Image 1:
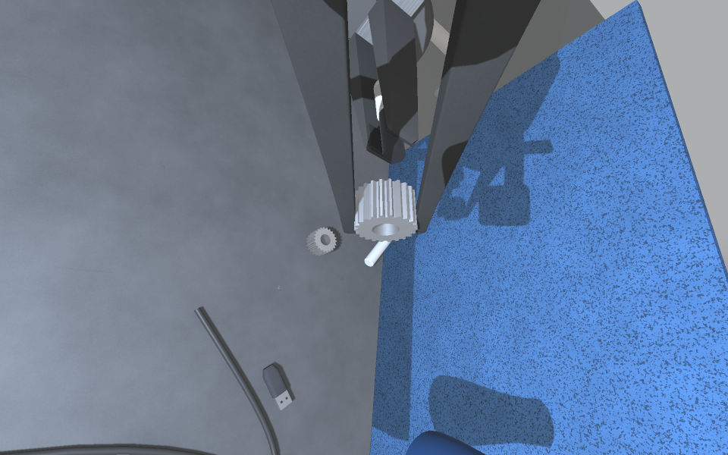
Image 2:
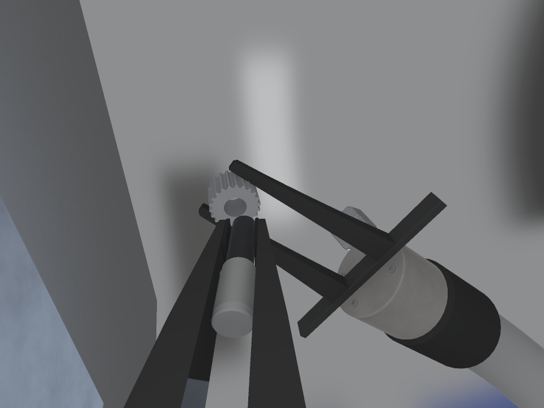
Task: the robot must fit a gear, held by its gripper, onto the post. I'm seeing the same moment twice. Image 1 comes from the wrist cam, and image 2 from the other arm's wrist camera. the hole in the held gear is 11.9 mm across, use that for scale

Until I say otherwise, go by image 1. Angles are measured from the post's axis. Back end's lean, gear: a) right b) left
b
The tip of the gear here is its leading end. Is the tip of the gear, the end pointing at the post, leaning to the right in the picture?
Yes
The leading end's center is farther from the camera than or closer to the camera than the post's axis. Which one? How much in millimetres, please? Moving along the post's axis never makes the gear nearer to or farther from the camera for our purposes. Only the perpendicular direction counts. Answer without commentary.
2 mm farther
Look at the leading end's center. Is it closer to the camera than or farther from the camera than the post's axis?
farther
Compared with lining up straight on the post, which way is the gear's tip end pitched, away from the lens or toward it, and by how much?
Toward the lens, 11°
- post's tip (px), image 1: (394, 155)
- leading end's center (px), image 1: (384, 195)
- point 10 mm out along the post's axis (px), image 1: (396, 170)
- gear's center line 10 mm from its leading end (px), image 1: (385, 215)
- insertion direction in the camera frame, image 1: [-0.05, -0.80, 0.60]
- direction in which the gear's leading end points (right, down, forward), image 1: [0.00, -0.90, 0.43]
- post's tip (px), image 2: (244, 225)
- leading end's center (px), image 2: (235, 207)
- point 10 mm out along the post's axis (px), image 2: (245, 214)
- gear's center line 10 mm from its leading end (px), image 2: (233, 197)
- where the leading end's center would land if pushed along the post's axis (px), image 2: (231, 231)
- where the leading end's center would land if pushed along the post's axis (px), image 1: (381, 160)
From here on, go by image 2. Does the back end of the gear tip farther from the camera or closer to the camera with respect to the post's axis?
closer
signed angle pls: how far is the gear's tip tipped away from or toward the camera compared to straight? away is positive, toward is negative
+3°
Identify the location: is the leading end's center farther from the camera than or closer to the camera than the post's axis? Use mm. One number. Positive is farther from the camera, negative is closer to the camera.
4
